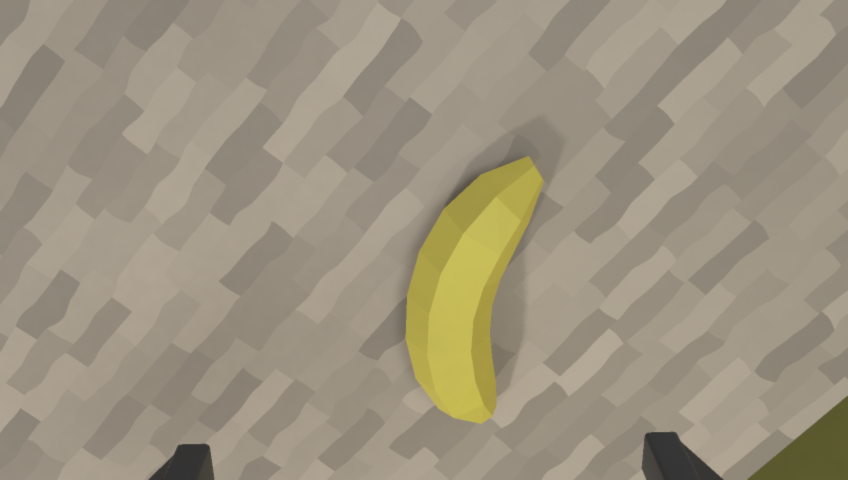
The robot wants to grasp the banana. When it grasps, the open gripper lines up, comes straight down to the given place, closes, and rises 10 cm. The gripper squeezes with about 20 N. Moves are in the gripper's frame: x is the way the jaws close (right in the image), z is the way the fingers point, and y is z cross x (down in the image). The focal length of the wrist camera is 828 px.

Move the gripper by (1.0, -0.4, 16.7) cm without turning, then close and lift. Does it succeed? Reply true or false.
false

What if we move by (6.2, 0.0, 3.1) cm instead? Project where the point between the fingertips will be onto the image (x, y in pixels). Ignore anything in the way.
(705, 362)

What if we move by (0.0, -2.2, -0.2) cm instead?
(425, 360)

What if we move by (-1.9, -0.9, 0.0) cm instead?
(324, 416)

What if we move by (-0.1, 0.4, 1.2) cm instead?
(422, 438)

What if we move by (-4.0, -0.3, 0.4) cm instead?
(215, 437)

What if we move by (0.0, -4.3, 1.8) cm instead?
(421, 206)
